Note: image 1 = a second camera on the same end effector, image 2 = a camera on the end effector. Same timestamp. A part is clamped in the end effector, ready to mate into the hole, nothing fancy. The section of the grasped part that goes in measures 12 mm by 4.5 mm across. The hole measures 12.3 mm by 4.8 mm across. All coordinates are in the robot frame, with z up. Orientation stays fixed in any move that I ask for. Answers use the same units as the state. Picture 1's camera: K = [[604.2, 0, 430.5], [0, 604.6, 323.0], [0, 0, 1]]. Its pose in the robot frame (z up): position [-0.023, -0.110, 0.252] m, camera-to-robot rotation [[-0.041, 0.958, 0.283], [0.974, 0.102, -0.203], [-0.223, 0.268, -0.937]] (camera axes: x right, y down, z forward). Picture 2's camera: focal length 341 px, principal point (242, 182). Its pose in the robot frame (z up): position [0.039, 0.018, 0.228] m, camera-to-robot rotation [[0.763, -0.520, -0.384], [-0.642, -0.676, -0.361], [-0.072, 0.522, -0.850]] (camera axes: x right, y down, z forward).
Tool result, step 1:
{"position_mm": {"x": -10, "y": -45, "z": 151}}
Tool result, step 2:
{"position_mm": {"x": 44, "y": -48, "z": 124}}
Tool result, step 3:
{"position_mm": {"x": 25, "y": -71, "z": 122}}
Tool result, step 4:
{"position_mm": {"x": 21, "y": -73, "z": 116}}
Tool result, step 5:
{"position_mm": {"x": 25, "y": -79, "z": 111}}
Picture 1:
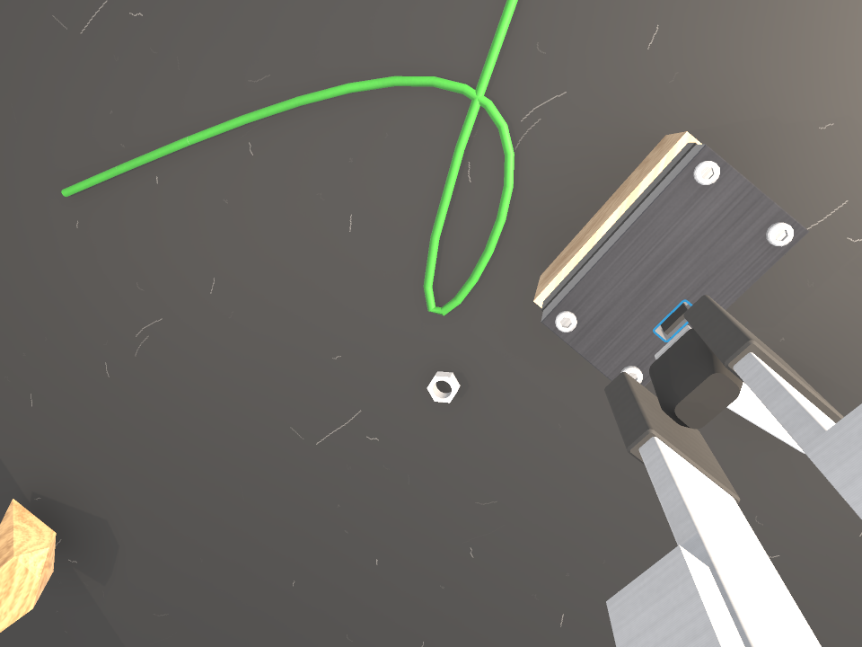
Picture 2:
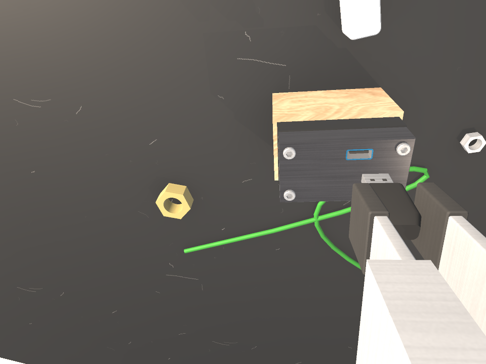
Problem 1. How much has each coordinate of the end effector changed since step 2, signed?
{"x": -19, "y": -31, "z": -13}
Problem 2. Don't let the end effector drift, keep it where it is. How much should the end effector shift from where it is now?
{"x": 0, "y": 0, "z": 0}
